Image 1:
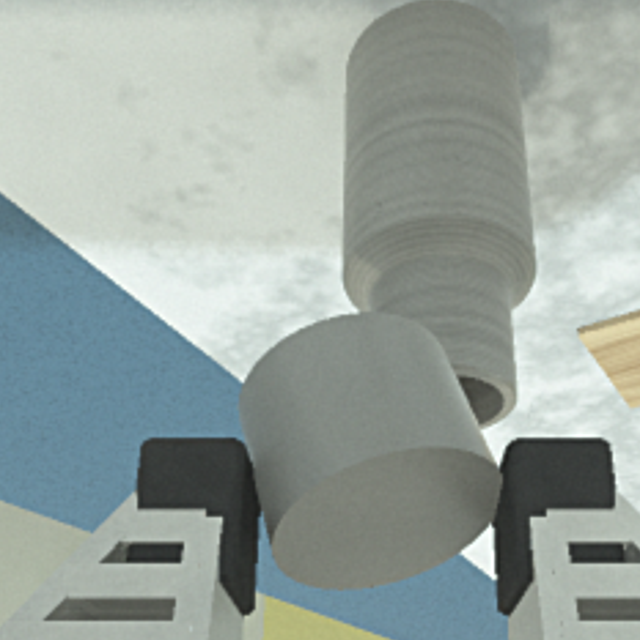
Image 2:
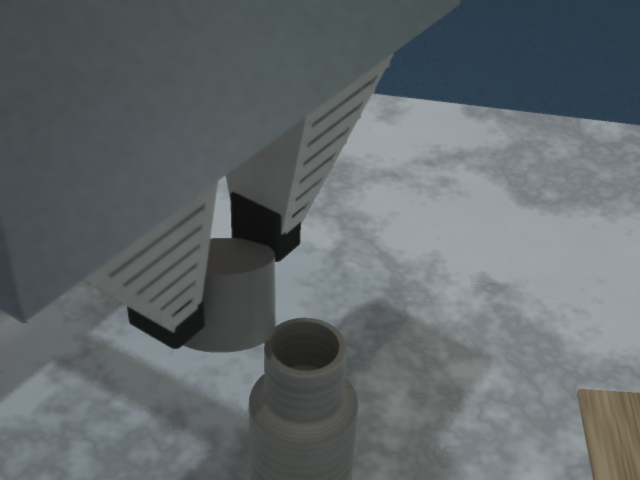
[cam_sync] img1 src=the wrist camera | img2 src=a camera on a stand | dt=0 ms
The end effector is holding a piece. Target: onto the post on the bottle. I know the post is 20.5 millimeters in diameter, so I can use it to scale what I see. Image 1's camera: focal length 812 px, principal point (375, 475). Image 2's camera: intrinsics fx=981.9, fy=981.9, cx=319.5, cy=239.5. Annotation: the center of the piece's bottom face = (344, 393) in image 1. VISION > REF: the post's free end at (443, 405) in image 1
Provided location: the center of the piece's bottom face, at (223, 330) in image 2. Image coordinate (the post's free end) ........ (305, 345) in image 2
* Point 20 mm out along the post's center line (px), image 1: (448, 543)
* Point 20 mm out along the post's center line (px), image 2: (307, 286)
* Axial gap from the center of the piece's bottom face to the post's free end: 6 mm
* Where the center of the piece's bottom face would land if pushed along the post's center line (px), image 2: (224, 348)
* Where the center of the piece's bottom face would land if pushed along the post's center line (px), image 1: (345, 346)
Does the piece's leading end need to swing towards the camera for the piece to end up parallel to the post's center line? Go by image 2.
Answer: No
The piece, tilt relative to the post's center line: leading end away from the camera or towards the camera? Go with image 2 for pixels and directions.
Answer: Towards
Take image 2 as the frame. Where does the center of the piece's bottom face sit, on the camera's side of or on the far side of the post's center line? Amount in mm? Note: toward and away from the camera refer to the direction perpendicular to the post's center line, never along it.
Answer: Camera's side, 1 mm
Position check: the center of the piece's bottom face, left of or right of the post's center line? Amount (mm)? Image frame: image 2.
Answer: Left, 20 mm
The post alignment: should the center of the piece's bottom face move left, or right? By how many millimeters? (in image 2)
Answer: Right, 20 mm
